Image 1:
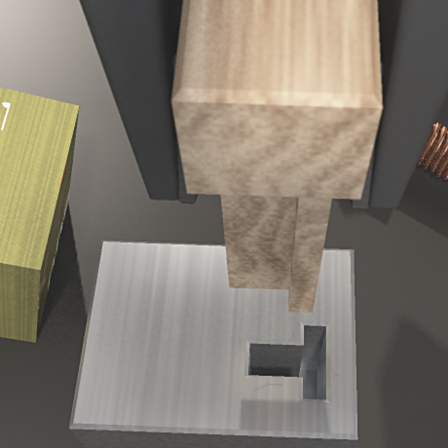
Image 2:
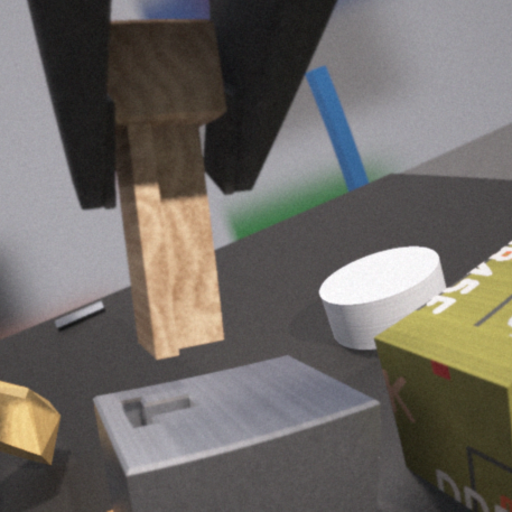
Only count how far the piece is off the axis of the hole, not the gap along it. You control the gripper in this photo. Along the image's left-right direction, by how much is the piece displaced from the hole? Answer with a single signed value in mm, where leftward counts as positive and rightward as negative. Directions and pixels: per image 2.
-6.6 mm
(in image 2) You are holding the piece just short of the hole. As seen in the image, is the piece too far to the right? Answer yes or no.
Yes
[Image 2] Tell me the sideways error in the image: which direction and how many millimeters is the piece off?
Right, 6.6 mm
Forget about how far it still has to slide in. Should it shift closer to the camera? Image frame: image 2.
No
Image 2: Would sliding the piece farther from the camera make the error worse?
No
